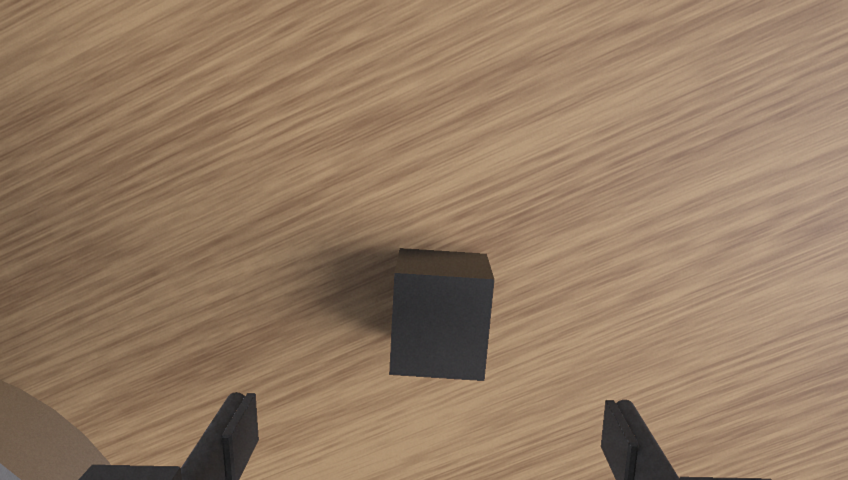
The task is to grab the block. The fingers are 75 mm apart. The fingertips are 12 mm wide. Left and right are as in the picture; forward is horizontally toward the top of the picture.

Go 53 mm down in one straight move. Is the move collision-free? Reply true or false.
false
